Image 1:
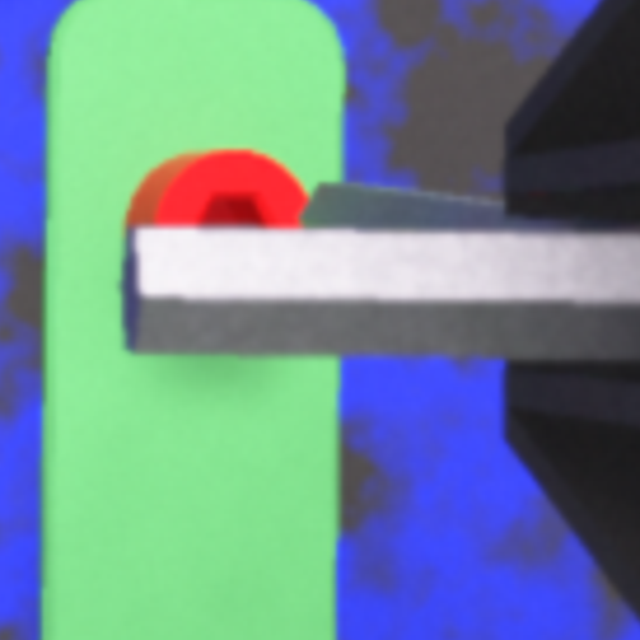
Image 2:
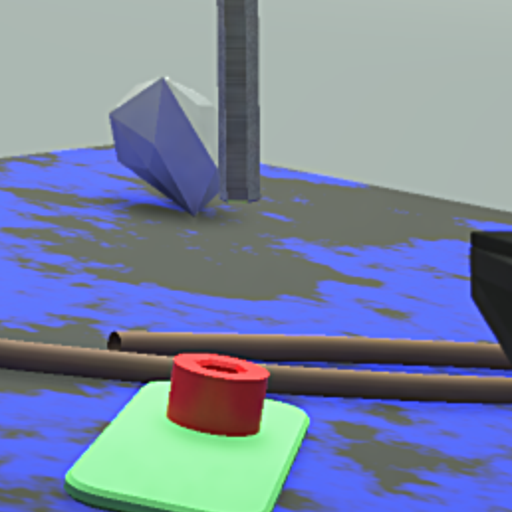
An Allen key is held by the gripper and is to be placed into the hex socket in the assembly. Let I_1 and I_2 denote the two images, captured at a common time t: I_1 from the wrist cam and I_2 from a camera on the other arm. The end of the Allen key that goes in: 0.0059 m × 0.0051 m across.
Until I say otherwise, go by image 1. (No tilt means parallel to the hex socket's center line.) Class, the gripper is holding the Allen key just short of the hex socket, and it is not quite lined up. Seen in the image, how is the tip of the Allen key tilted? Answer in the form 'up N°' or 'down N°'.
up 2°
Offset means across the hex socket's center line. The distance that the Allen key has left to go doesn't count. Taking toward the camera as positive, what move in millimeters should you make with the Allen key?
-1.1 mm
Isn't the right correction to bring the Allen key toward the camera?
No
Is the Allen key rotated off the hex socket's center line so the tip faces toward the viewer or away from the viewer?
away
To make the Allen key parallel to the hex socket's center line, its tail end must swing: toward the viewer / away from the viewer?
away
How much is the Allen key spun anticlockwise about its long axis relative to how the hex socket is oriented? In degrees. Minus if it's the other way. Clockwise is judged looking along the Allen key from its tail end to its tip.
0
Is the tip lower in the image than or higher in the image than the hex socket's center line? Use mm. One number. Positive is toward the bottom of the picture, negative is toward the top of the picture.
-1.4
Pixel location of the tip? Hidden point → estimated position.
[337, 218]
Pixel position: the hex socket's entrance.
[236, 234]
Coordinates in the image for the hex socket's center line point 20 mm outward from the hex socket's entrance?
[331, 238]
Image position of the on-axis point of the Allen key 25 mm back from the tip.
[431, 236]
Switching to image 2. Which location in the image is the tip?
[239, 200]
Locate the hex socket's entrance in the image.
[221, 366]
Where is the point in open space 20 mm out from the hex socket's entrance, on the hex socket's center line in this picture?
[242, 228]
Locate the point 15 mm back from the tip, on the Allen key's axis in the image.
[238, 96]
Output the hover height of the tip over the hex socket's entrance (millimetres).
23.7
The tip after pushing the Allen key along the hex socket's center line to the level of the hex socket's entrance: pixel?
[215, 363]
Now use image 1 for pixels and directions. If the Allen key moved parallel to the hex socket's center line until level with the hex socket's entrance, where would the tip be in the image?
[223, 216]
